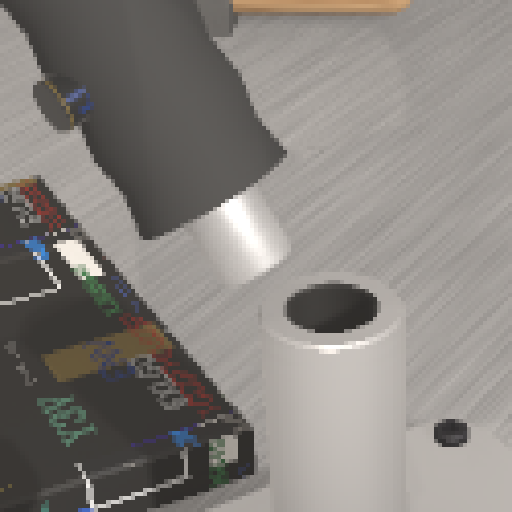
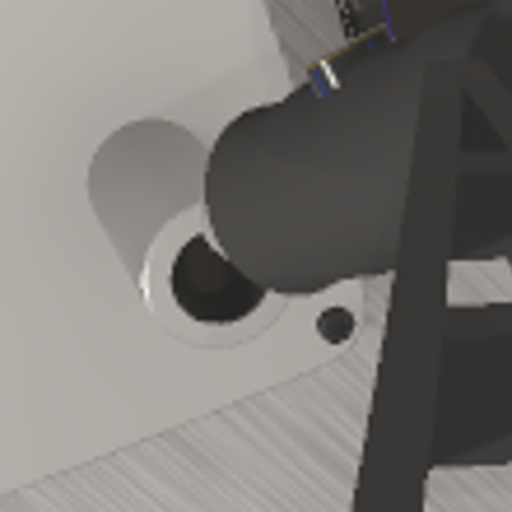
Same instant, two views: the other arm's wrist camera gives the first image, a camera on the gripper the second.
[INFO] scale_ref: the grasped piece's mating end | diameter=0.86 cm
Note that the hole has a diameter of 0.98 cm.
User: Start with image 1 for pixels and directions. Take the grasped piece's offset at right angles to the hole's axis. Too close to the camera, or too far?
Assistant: Too close.
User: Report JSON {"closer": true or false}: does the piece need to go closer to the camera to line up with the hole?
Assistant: {"closer": false}
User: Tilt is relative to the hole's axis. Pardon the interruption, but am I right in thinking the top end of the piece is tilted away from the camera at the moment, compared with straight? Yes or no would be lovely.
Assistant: Yes
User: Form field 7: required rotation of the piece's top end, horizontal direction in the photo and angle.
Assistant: Right, 27°
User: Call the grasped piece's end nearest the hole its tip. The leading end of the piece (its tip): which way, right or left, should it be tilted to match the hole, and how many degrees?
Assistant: Left, 27°
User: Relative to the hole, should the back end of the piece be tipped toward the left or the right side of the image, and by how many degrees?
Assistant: Toward the right side, 27 degrees
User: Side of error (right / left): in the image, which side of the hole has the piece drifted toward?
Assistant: Left
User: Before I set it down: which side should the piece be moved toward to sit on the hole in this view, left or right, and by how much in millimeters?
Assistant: Right, 8 millimeters
